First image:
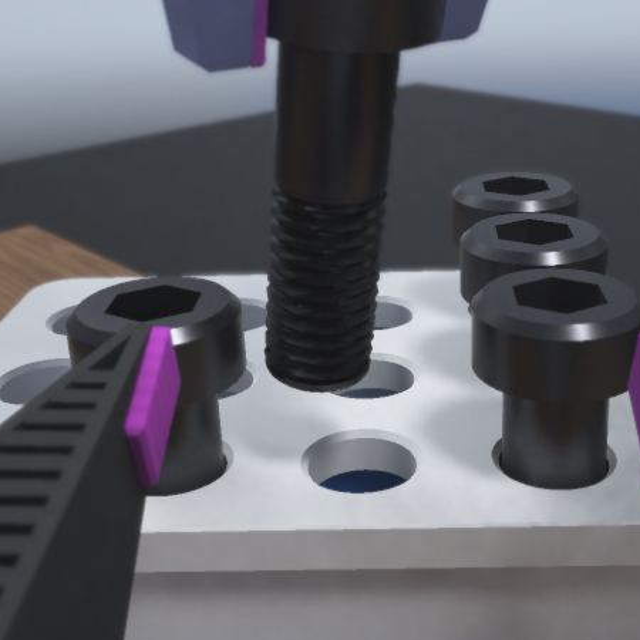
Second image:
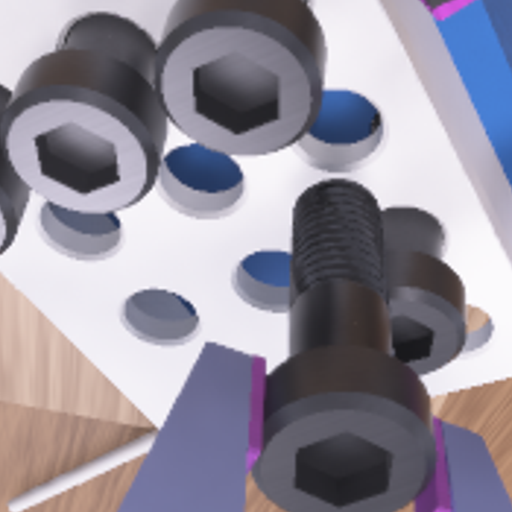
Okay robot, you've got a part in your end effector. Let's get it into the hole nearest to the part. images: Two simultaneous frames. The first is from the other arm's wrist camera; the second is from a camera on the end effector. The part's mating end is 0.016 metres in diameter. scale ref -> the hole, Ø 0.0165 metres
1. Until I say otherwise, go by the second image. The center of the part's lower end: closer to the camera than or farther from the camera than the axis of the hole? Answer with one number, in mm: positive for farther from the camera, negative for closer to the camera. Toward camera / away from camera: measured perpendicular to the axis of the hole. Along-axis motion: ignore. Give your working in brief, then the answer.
The second image: tip at (336, 216), hole at (336, 131)
The first image: tip at (317, 364), hole at (362, 459)
Let g be the gap along the axis, d the offset away from the second image's camera, and s the offset to the right in the second image
s ≈ 1.4 mm
In the second image it looks 14.1 mm out along the axis: 0.61 g + 0.79 d = 14.1
In the first image it looks 14.1 mm out along the axis: 0.86 g + 0.29 d - 0.42 s = 14.1
Solving: g = 15.0 mm, d = 6.3 mm
Answer: 6.3

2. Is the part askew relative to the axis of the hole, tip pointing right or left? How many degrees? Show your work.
Tip at (336, 216)
50 mm back along its center line: (341, 409)
If it were straight, that would be at (315, 449)
The difference has a component of 21.8 px right
At about 7.05 px/mm, that's 21.8 / 7.05 = 3.1 mm
Its back end leans asin(3.1 / 50) = 4° that way, so its tip points left
Answer: 4° left

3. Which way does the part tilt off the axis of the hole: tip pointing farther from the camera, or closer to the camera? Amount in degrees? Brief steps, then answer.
If it were straight, the part would be seen about 42° from end-on
It's seen about 32° from end-on
Its back end leans 42 - 32 = 10° closer to the camera, so its tip points farther from the camera
Answer: 10° farther

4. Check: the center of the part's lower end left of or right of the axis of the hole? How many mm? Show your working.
Tip at (336, 216), hole at (336, 131)
Gap along the axis ≈ 15.0 mm
Pushed straight in, it lands at (342, 160)
Its miss has a component of 7.9 px right
Scale that way ≈ 5.53 px/mm
Offset = 7.9 / 5.53 = 1.4 mm
Answer: 1.4 mm right
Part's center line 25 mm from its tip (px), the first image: (328, 211)
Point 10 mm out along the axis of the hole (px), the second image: (333, 168)
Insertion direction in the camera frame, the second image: [0.07, -0.79, 0.61]
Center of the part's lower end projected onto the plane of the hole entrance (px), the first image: (322, 453)

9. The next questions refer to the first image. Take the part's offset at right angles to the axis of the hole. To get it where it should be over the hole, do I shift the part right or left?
right

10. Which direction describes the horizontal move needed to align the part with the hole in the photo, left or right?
Right
